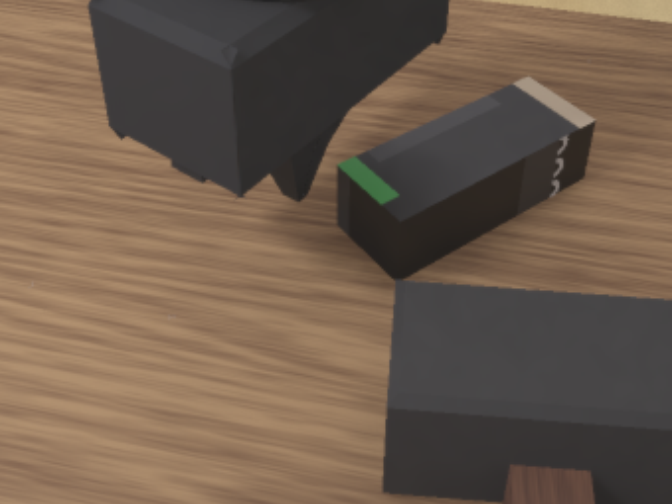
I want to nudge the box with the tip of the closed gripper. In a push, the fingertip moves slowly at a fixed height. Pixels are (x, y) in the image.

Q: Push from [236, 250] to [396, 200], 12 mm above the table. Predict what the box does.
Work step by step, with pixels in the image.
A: In the image, it goes mostly right.
The center of mass is at [467, 171]. Projected to the push's height, it's at [466, 178].
The push's line passes through the center of mass.
Pushing right, through the center of mass, slides it with almost no turn.
Answer: It slides along with almost no turn.
